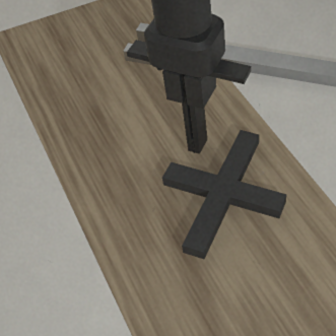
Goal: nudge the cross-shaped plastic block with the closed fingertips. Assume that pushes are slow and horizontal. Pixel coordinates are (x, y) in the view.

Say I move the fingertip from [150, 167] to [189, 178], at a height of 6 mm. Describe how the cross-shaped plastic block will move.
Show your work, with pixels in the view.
In the view, it goes mostly right.
The center of mass is at [223, 189].
The push's line passes through the center of mass.
Pushing right, through the center of mass, slides it with almost no turn.
Answer: It slides along with almost no turn.
